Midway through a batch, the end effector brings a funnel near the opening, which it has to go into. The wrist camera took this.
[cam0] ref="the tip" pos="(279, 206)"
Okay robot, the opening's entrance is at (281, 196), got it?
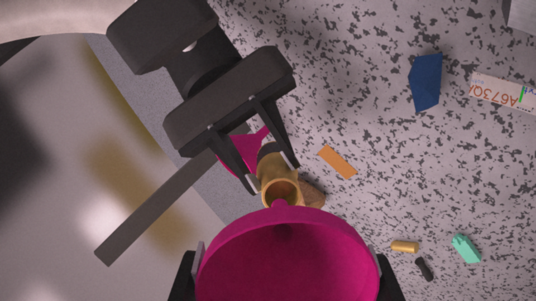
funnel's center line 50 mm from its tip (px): (284, 256)
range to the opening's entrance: 16.5 cm
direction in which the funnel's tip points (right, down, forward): [0.00, -0.21, 0.98]
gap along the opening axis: 12 mm
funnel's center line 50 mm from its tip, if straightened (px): (288, 260)
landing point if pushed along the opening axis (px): (278, 197)
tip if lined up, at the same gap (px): (283, 204)

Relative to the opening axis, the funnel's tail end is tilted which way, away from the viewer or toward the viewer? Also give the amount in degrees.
toward, 3 degrees

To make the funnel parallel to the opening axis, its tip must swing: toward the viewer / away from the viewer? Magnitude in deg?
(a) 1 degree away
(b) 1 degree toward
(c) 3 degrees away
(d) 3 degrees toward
d

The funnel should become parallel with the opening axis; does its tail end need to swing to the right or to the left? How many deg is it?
right, 1 degree

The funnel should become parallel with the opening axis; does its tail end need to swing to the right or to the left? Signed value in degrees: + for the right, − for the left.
1
